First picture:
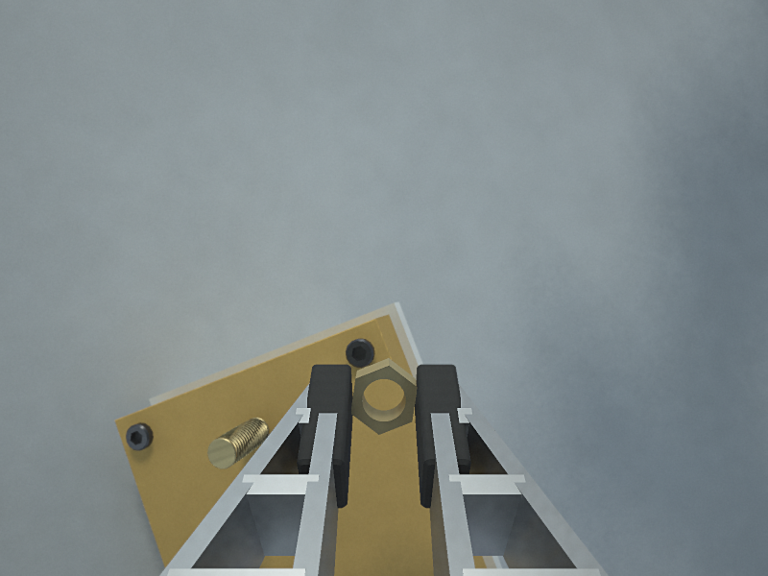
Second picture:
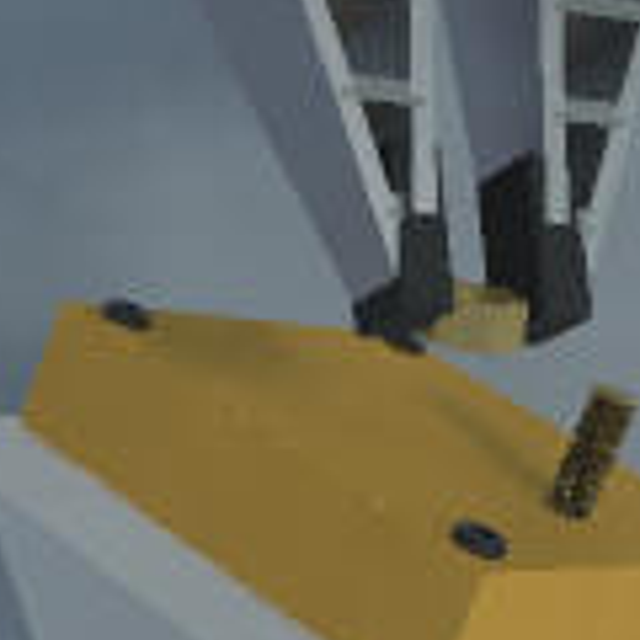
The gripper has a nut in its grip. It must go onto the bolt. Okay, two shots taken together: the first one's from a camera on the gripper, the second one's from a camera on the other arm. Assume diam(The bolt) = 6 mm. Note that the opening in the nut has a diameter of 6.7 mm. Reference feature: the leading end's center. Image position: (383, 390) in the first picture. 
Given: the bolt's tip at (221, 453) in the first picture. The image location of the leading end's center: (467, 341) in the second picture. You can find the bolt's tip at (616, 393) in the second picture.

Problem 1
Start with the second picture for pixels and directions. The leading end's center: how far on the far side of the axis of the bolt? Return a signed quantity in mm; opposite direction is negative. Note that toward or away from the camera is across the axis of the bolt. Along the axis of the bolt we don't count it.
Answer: -30.0
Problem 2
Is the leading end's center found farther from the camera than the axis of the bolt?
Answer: no
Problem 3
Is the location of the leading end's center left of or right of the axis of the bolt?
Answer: left
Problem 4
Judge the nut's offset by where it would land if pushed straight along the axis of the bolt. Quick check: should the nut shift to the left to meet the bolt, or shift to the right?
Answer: It should shift to the right.
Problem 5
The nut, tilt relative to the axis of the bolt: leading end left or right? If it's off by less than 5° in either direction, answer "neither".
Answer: right
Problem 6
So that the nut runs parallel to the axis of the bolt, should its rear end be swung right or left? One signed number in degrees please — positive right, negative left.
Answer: +12
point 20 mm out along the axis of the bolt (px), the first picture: (152, 498)
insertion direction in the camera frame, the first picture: [0.18, 0.00, 0.98]
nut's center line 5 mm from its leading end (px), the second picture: (475, 293)
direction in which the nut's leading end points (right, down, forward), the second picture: [-0.17, 0.96, 0.21]
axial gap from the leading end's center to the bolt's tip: 5.0 mm
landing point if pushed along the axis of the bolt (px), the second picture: (449, 385)
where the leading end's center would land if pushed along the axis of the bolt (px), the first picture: (389, 384)
